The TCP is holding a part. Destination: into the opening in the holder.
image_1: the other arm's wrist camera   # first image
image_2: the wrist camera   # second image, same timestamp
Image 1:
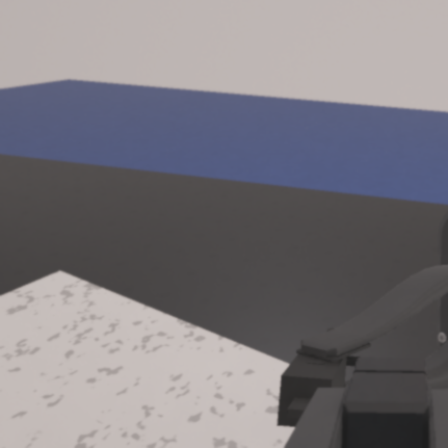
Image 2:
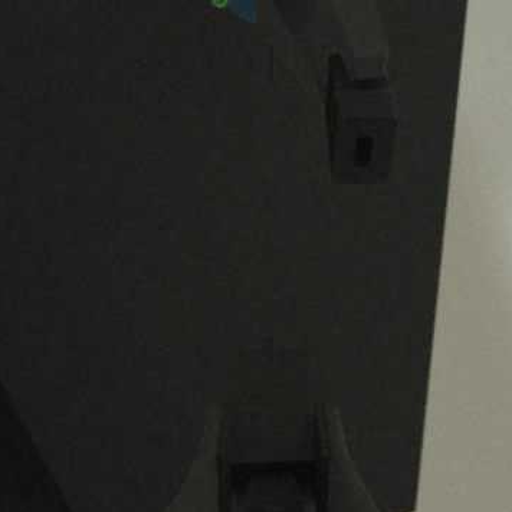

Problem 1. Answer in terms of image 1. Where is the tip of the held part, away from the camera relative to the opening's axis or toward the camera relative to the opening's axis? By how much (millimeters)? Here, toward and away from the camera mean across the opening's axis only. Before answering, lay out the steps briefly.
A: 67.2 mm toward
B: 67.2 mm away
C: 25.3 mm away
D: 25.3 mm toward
Image 1: leading end at (297, 413), opening at (390, 384)
Image 2: leading end at (270, 347), opening at (363, 151)
Let g be the gap along the axis, d the offset away from image 1's camera, and s the offset to the right in image 1
s ≈ -19.2 mm
In image 1 it looks -9.3 mm out along the axis: 0.35 g - 0.91 d - 0.21 s = -9.3
In image 2 it looks 33.7 mm out along the axis: 0.6 g + 0.07 d - 0.8 s = 33.7
Solving: g = 27.6 mm, d = 25.3 mm
=> C
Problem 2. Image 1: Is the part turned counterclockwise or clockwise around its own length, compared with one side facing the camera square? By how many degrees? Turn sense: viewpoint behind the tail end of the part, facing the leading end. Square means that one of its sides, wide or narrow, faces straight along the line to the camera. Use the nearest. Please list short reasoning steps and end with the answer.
Across its leading end, its midline runs from (286, 412) to (308, 414)
Square to the camera, that would run from (288, 407) to (306, 420)
So it's rolled about 28° clockwise
=> clockwise, 28°
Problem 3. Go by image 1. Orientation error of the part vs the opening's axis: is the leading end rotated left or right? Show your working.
Leading end at (297, 413)
30 mm back along its center line: (323, 371)
If it were straight, that would be at (318, 372)
The difference has a component of 4.0 px right
At about 2.98 px/mm, that's 4.0 / 2.98 = 1.3 mm
Its tail end leans asin(1.3 / 30) = 2° that way, so its leading end points left
=> left
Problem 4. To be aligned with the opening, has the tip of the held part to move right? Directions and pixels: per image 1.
yes
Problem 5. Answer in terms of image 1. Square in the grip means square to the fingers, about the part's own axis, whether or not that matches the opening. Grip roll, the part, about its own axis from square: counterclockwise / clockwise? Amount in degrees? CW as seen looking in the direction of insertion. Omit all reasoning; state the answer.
counterclockwise, 2°
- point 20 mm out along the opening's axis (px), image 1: (393, 354)
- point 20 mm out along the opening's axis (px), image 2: (373, 221)
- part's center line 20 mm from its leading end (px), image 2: (272, 431)
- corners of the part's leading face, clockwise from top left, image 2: (263, 337), (275, 337), (276, 357), (265, 357)
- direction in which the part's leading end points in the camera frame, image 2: [-0.03, -0.76, 0.65]
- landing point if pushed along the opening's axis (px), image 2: (269, 249)
